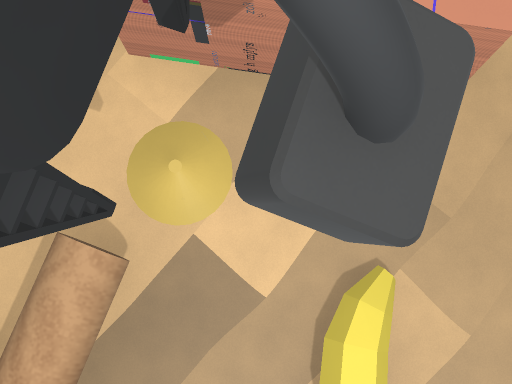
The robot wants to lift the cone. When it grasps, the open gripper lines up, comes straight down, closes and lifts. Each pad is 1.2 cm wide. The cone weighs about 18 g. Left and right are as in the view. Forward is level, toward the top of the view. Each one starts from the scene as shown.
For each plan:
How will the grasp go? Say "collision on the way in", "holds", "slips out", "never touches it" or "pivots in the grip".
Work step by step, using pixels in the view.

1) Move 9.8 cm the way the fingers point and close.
Open fingertips: (147, 225) and (196, 101)
Their height above the table: 1.1 cm
Way in: clear.
The fingers overlap it by 0.8 cm from their tips.
They meet a corner or a slope.
That's too steep for friction to hold.
Answer: slips out

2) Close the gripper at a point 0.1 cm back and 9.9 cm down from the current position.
Open fingertips: (148, 227) and (196, 104)
Their height above the table: 1.0 cm
Way in: clear.
The fingers overlap it by 0.8 cm from their tips.
They meet a corner or a slope.
That's too steep for friction to hold.
Answer: slips out
